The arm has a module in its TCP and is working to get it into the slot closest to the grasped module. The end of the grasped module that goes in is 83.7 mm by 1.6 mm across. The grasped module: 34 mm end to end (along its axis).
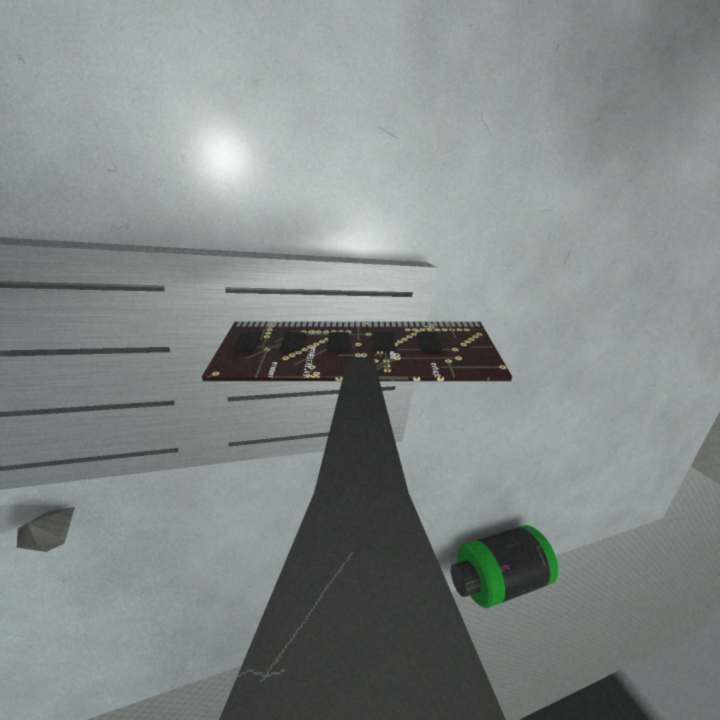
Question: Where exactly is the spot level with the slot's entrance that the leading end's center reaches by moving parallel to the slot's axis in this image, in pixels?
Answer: (324, 286)
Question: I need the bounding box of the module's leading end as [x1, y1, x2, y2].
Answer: [240, 321, 474, 325]
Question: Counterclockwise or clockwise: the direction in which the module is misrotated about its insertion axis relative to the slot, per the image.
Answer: counterclockwise
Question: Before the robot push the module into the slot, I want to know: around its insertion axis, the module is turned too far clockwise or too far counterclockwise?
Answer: Too far counterclockwise
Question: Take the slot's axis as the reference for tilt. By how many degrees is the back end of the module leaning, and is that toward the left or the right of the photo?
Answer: 19°, toward the left.
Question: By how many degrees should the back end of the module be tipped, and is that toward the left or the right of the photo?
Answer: 19°, toward the right.
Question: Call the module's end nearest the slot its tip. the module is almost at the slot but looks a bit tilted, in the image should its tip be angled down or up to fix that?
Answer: its tip should be angled down.
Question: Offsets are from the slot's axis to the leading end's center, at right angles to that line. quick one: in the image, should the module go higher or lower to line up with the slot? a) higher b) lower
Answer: b
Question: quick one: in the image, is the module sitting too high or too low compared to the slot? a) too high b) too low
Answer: a
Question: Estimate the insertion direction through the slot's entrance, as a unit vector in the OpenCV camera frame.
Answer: [-0.33, -0.44, 0.84]
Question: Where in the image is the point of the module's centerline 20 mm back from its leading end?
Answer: (357, 353)
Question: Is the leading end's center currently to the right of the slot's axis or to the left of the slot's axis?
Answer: left
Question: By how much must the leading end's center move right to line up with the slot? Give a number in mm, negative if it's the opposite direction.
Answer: 1
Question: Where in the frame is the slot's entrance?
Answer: (326, 292)
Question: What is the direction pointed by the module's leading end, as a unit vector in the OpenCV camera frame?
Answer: [0.00, -0.53, 0.85]
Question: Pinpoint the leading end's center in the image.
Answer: (357, 323)
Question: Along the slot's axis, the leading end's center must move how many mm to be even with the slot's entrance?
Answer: 44 mm
